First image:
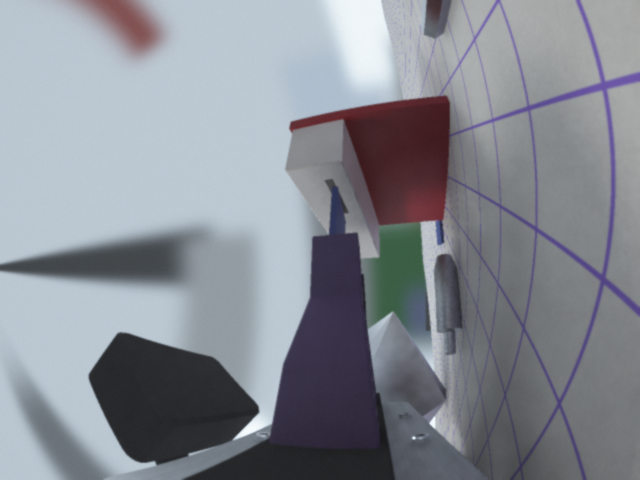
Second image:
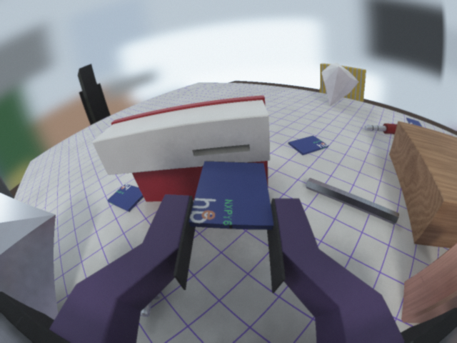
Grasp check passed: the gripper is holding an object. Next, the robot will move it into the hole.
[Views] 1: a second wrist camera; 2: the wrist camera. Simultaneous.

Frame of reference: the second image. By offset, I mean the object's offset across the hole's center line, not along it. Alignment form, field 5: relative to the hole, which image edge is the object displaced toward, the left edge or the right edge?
Right edge
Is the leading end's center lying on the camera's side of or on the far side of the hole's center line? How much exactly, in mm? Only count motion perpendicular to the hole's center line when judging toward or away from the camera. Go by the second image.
far side, 1.3 mm
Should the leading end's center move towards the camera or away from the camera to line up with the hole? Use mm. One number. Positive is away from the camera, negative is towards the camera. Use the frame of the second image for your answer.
-1.3
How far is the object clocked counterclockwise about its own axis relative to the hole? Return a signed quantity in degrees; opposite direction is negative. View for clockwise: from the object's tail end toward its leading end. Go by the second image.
-8.2
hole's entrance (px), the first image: (337, 197)
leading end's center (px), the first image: (339, 205)
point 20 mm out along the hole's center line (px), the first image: (335, 241)
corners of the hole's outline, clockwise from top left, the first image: (324, 180), (332, 178), (349, 213), (342, 213)
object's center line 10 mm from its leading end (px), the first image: (338, 228)
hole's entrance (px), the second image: (220, 150)
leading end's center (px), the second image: (233, 163)
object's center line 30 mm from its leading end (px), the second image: (231, 221)
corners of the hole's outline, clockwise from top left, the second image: (192, 149), (249, 144), (250, 151), (193, 156)
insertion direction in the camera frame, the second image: [0.05, -0.59, 0.81]
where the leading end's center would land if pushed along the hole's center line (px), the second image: (234, 154)
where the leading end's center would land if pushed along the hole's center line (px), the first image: (340, 189)
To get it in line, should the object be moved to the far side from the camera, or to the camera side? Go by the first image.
To the far side from the camera, 6.2 mm.
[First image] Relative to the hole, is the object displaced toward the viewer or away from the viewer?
Toward the viewer
